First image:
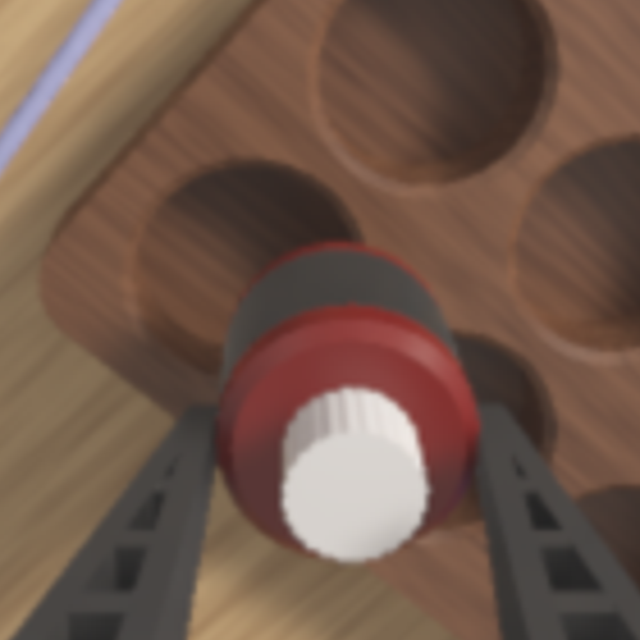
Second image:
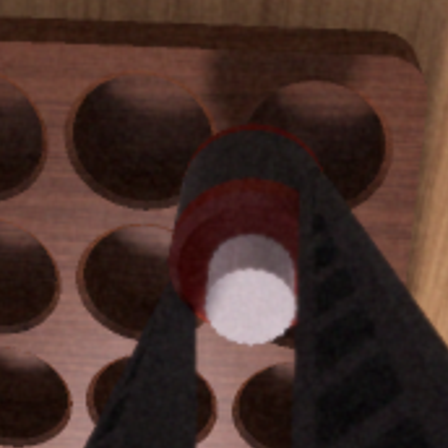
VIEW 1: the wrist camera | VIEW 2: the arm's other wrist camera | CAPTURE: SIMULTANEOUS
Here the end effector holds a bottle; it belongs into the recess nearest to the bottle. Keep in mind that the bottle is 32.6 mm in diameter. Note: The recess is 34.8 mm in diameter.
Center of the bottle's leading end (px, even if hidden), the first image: (336, 344)
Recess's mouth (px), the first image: (246, 278)
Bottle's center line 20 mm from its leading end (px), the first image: (343, 397)
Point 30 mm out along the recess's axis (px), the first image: (253, 348)
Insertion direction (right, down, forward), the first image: [-0.11, -0.29, 0.95]
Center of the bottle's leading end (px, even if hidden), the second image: (254, 185)
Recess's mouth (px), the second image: (314, 150)
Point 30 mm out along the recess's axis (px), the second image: (316, 214)
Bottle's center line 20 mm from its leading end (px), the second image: (252, 228)
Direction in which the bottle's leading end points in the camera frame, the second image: [0.02, -0.40, 0.92]
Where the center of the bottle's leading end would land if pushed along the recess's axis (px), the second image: (256, 161)
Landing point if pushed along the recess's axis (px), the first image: (329, 317)
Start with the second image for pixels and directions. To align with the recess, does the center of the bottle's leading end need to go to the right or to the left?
Right
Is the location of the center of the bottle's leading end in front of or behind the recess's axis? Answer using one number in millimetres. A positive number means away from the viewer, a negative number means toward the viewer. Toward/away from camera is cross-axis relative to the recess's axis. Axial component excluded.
+3.6
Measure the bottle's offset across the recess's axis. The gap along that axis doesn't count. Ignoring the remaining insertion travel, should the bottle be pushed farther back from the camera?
No.
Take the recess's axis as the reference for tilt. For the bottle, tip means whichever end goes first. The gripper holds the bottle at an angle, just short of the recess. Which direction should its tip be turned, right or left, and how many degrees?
Right, 2 degrees
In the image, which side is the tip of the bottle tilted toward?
Left
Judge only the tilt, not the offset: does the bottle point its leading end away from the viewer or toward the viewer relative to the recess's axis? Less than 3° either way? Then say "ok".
ok
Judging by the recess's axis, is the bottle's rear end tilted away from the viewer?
No
